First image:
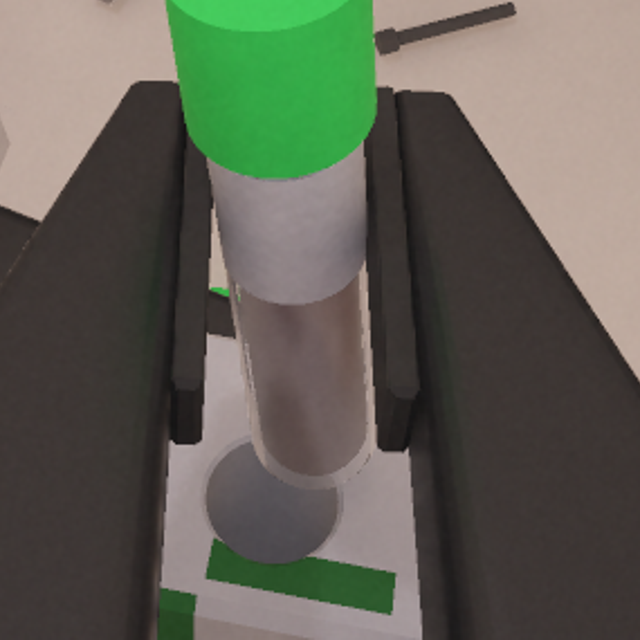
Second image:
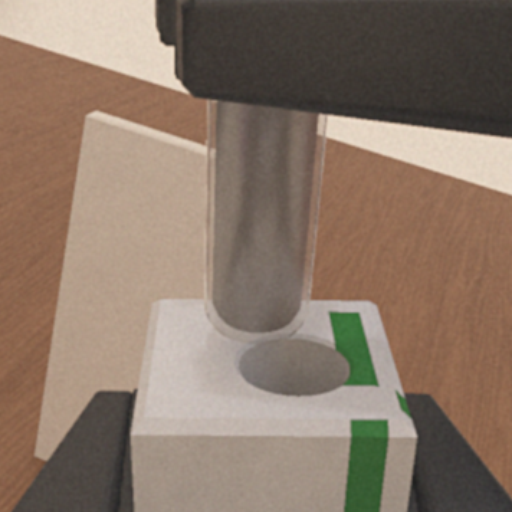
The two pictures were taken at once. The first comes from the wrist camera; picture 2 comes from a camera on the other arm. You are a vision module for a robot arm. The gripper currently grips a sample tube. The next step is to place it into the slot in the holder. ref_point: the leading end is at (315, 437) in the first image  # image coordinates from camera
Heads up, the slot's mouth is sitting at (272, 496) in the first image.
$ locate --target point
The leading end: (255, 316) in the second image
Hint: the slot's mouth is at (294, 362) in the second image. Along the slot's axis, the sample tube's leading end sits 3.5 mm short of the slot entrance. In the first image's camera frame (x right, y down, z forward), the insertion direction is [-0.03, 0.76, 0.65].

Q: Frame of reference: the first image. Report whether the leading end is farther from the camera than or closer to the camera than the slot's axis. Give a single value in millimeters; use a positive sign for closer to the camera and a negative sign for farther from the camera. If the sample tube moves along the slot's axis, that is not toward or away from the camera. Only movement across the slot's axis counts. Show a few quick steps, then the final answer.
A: The first image: leading end at (315, 437), slot at (272, 496)
The second image: leading end at (255, 316), slot at (294, 362)
Let g be the gap along the axis, d the offset away from the first image's camera, and s the offset to the right in the first image
s ≈ 2.8 mm
In the first image it looks 4.7 mm out along the axis: 0.48 g + 0.88 d - 0.02 s = 4.7
In the second image it looks 4.2 mm out along the axis: 0.85 g - 0.08 d + 0.52 s = 4.2
Solving: g = 3.6 mm, d = 3.5 mm
Answer: -3.5
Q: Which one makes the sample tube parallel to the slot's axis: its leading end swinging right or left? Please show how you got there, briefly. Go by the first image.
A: Leading end at (315, 437)
30 mm back along its center line: (288, 184)
If it were straight, that would be at (346, 184)
The difference has a component of 57.6 px left
At about 15.6 px/mm, that's 57.6 / 15.6 = 3.7 mm
Its back end leans asin(3.7 / 30) = 7° that way, so its leading end points right
Answer: left
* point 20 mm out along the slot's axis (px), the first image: (285, 347)
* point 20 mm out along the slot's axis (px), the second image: (305, 157)
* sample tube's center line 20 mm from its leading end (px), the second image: (267, 116)
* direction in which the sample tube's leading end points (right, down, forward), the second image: [-0.03, 0.81, 0.58]
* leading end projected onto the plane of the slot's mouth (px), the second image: (254, 348)
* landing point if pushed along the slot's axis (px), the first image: (312, 461)
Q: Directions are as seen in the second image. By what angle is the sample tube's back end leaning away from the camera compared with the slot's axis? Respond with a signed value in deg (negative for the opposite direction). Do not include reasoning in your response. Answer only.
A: -7
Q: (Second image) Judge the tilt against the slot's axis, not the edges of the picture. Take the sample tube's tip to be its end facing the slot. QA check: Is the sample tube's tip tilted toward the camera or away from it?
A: The tip is tilted 7° away from the camera.
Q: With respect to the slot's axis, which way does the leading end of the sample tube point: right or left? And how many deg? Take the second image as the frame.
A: left, 1°
